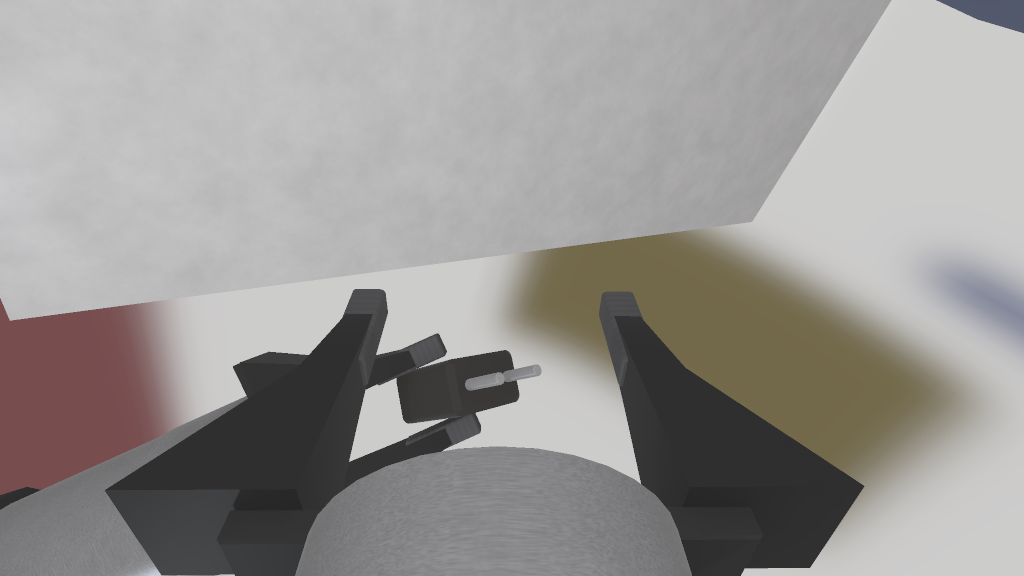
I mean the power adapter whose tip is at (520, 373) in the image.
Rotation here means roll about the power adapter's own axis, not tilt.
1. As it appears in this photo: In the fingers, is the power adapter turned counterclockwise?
No
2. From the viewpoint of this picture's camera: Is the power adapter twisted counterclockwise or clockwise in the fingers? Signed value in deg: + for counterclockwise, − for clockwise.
-17
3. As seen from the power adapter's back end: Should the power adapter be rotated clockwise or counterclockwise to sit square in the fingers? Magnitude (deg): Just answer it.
17° clockwise
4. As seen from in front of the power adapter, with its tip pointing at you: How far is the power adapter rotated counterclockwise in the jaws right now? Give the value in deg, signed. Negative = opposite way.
-17
